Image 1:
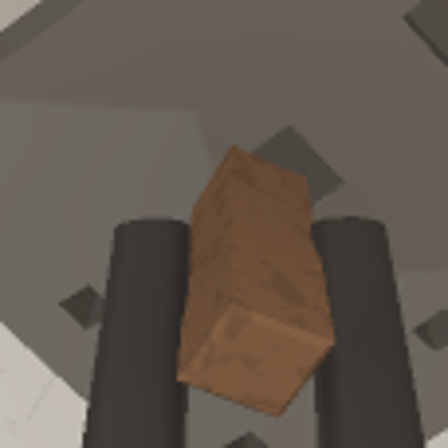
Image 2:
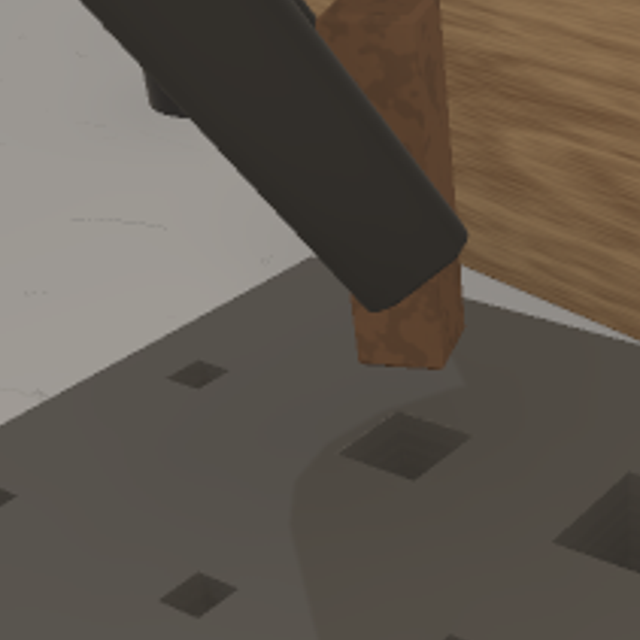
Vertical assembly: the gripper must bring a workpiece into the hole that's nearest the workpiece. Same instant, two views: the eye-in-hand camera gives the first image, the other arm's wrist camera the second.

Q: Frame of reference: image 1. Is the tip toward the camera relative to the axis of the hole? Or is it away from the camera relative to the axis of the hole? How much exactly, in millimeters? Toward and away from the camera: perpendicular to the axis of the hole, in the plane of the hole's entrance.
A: 2.6 mm toward

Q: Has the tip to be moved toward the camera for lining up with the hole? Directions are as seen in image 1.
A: no

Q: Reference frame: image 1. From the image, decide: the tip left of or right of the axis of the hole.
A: left

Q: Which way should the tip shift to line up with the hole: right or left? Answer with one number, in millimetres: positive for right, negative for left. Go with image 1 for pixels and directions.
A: +3.8

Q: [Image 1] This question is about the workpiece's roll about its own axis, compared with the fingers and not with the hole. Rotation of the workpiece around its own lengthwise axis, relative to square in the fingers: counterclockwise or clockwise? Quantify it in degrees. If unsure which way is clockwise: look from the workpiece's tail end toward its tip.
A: 28 degrees clockwise

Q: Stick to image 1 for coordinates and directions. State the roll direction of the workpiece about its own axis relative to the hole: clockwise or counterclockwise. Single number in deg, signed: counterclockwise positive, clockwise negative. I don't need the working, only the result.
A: +22

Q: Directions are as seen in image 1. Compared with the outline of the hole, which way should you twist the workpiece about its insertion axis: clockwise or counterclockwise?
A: Twist it clockwise.

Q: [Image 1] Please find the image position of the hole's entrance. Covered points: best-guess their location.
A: (283, 179)

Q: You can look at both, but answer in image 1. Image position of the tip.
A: (248, 191)

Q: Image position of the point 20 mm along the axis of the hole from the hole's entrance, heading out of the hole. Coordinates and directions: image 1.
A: (289, 258)

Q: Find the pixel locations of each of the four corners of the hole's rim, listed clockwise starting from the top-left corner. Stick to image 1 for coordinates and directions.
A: (220, 175), (289, 125), (345, 183), (276, 231)

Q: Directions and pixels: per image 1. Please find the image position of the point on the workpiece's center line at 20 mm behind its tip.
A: (252, 279)

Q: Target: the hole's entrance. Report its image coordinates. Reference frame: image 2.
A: (405, 443)

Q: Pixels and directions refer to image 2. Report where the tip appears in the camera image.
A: (413, 349)

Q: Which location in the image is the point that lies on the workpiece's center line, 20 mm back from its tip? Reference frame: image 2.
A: (394, 162)

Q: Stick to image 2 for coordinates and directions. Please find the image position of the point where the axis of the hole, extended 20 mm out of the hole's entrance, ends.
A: (385, 265)

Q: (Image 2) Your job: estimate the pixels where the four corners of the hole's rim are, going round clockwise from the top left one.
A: (336, 453), (397, 410), (473, 434), (413, 479)

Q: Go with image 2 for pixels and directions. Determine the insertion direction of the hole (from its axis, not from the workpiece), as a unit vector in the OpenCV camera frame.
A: [0.02, 0.81, 0.58]

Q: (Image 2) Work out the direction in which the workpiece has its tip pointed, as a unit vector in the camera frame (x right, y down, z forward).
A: [0.02, 0.80, 0.59]

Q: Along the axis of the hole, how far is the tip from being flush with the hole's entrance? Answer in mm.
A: 8.7 mm

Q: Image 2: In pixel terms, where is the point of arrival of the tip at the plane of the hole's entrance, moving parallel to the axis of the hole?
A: (421, 421)

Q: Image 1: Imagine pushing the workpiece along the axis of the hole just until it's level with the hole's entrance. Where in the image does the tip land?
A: (249, 161)

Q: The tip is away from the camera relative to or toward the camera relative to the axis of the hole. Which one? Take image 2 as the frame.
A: away

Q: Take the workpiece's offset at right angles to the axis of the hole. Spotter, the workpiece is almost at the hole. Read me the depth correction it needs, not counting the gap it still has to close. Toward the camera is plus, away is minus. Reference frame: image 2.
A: +4.2 mm
